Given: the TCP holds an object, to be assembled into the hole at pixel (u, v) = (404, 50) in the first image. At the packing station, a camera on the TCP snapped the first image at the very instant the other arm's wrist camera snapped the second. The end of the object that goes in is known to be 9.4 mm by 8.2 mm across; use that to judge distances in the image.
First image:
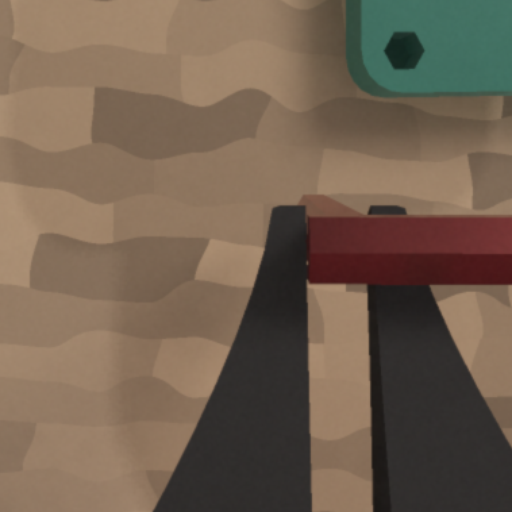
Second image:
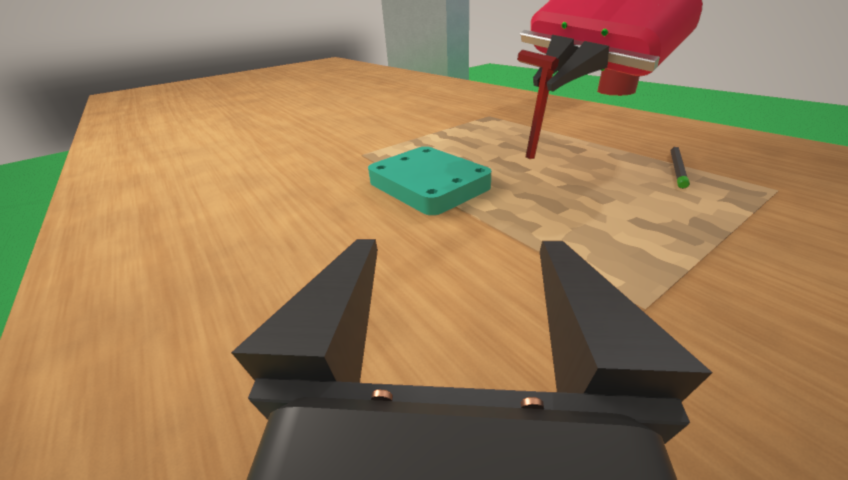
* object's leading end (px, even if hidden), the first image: (313, 211)
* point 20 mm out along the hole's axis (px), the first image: (433, 37)
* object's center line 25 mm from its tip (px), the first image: (319, 219)
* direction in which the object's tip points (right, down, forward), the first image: [0.04, -0.08, 1.00]
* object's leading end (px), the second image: (530, 157)
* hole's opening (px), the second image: (479, 170)
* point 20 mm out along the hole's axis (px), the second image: (480, 148)
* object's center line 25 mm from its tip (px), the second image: (535, 130)
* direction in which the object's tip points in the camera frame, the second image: [0.01, 0.76, 0.65]
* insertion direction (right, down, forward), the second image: [0.07, 0.83, 0.56]
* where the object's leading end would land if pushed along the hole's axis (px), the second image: (529, 164)
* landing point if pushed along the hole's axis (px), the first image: (308, 209)
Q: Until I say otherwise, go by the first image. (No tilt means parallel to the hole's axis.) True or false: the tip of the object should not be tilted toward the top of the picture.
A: False
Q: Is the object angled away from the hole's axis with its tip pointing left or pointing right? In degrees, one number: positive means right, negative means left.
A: 7
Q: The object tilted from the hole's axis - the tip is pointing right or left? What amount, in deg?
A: 7° right
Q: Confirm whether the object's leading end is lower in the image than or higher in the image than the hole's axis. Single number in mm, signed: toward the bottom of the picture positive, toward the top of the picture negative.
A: 38.4
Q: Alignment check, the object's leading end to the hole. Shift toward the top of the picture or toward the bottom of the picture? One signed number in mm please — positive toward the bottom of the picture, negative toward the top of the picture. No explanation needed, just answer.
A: -38.4
